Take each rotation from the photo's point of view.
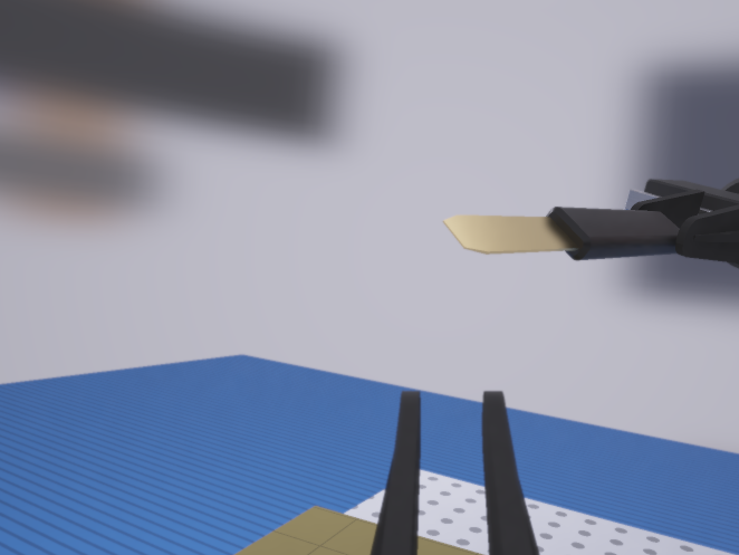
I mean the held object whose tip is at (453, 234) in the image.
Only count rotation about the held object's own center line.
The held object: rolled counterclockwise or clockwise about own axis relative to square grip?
Clockwise
